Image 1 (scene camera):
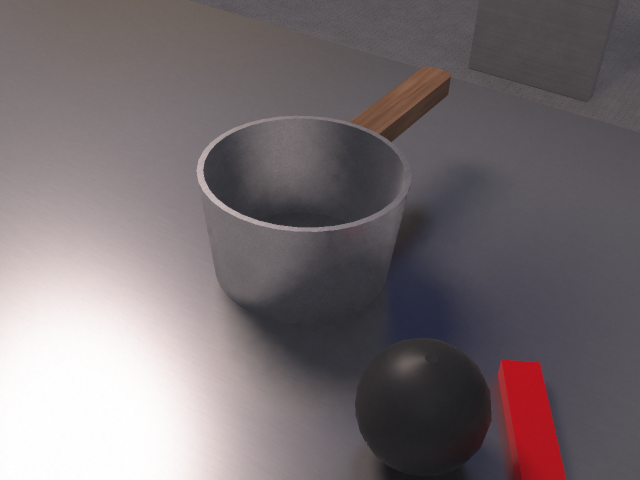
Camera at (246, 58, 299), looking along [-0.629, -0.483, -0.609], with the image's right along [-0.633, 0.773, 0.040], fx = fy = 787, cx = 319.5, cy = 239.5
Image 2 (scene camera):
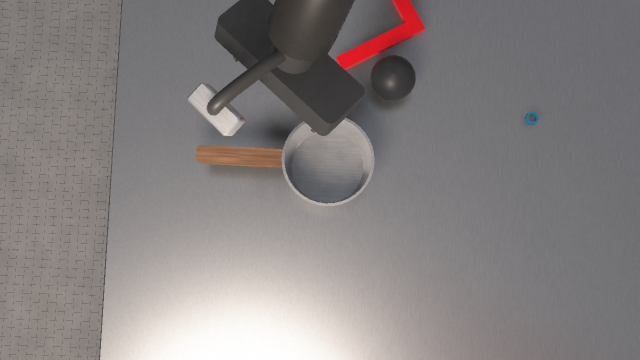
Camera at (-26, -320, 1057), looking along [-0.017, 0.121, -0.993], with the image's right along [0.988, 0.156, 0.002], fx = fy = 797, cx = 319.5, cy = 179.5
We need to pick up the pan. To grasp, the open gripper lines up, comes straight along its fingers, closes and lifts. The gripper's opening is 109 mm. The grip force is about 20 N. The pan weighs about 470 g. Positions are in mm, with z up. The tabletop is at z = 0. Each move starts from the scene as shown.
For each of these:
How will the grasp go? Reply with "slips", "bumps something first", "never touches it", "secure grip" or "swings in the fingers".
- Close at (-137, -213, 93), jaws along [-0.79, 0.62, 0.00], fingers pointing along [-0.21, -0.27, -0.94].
never touches it
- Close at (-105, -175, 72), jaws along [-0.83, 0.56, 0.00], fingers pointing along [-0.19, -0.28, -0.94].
never touches it
